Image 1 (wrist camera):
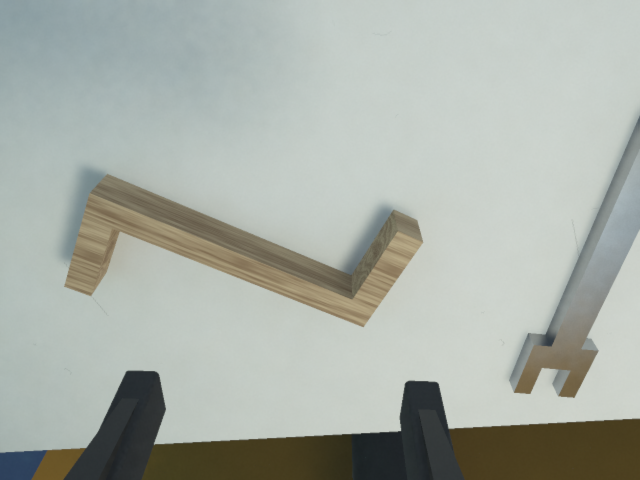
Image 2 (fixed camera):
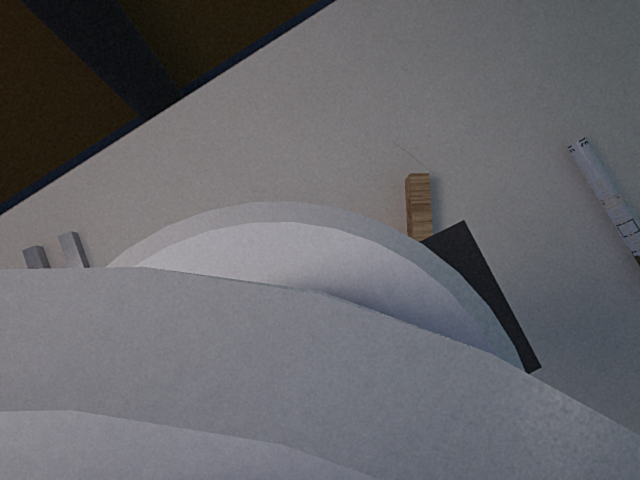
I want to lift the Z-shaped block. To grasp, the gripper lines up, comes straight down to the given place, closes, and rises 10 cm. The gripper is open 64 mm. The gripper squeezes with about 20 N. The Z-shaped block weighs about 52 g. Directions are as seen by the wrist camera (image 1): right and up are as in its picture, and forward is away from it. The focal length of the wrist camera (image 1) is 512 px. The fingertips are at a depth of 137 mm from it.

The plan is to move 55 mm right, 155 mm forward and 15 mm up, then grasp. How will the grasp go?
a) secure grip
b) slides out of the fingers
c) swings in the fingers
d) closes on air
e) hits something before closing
e

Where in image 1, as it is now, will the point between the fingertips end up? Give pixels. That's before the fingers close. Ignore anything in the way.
[398, 285]

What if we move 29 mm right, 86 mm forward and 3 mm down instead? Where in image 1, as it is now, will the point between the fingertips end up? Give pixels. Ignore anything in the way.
[362, 342]

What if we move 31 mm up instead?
[282, 278]
